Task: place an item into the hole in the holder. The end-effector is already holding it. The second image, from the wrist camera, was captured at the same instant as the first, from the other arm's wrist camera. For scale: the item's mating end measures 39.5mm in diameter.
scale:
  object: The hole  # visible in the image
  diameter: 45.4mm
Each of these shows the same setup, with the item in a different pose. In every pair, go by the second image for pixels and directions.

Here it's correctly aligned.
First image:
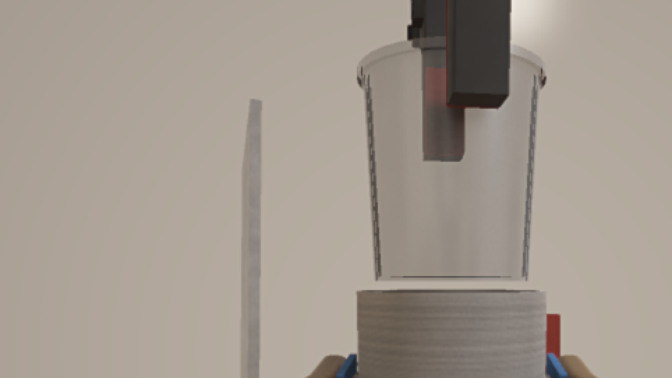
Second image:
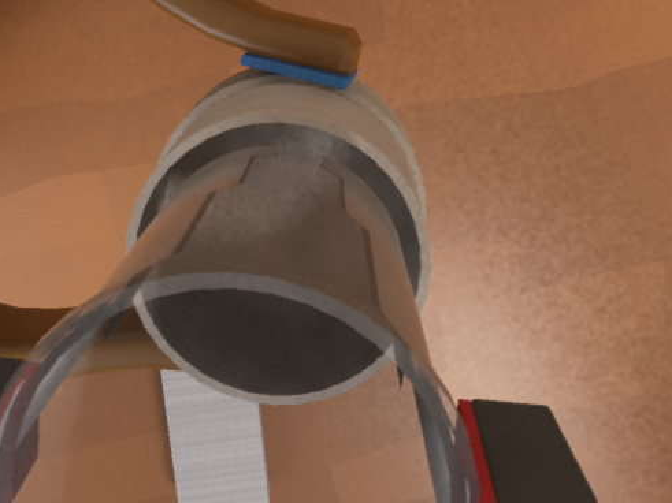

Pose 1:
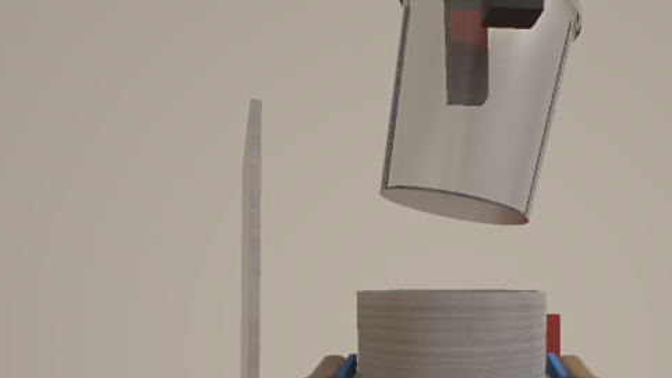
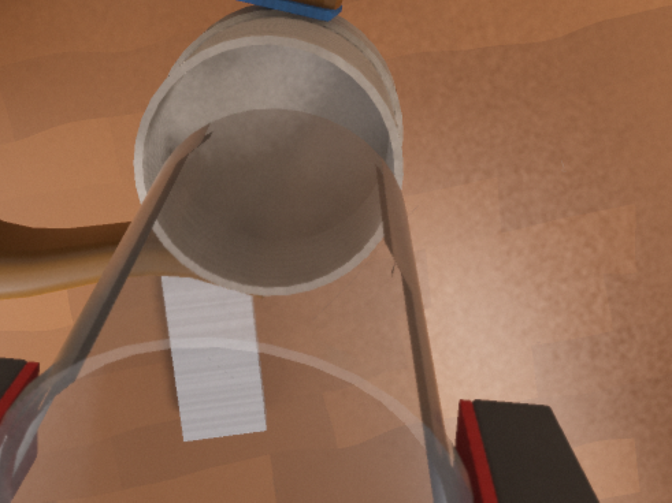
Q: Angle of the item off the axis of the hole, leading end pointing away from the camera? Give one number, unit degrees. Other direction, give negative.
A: -10
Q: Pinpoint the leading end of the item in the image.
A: (277, 225)
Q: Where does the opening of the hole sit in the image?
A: (267, 168)
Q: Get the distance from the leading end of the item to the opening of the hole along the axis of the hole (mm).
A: 21.2

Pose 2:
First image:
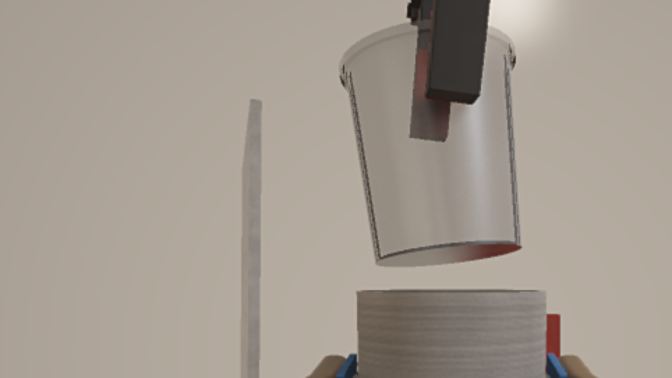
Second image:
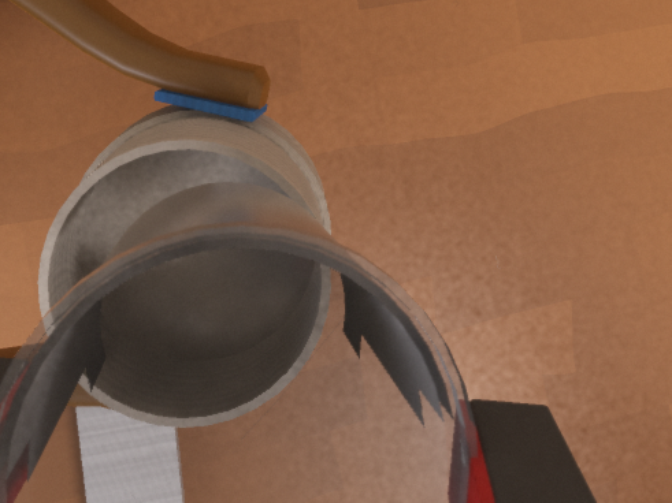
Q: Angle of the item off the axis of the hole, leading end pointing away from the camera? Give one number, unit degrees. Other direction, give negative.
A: +7
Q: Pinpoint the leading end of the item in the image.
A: (224, 310)
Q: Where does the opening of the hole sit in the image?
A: (185, 284)
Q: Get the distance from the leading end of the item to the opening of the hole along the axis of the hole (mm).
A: 9.0
